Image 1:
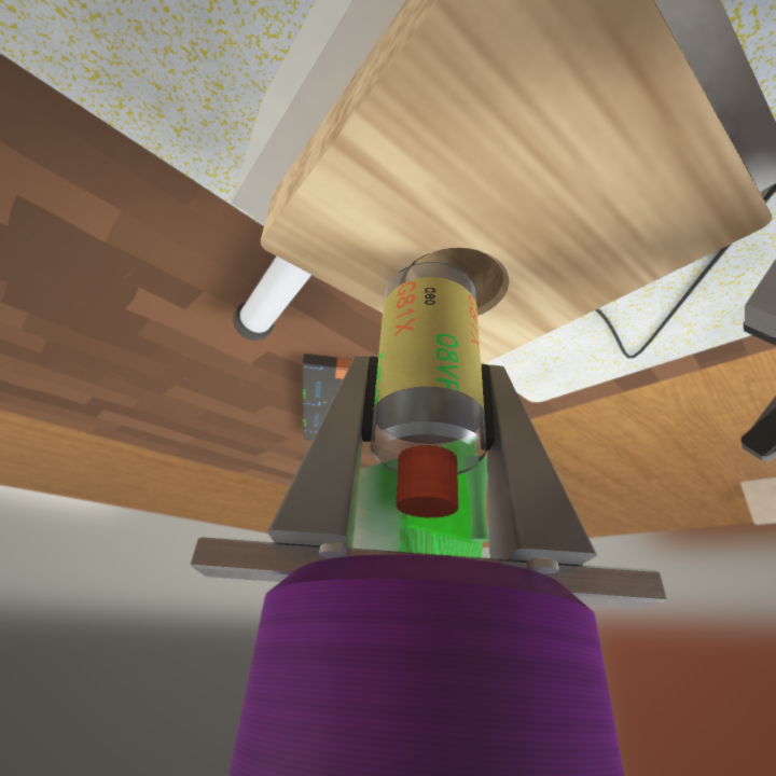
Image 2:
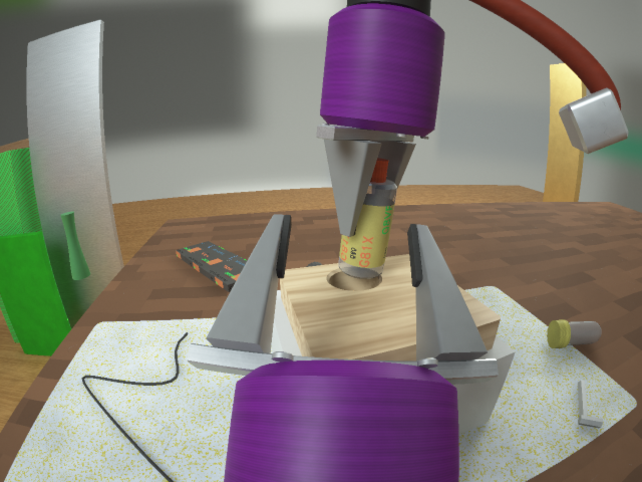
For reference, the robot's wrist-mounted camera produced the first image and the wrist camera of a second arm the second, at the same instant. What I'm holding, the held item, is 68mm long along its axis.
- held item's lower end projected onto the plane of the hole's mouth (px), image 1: (429, 287)
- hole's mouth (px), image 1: (453, 288)
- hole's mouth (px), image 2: (354, 277)
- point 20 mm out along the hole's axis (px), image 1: (455, 341)
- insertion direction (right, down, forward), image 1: [0.04, -0.88, 0.47]
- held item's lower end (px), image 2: (360, 270)

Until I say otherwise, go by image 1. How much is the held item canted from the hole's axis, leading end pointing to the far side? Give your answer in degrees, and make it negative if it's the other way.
+7
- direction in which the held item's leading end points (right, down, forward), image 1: [0.06, -0.82, 0.57]
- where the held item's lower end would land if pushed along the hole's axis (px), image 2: (360, 273)
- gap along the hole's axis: 2.4 mm
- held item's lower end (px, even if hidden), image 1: (429, 293)
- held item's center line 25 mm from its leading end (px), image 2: (366, 231)
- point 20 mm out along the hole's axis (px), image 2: (355, 246)

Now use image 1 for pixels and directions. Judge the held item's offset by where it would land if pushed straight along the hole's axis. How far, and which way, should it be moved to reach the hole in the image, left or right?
7.3 mm right
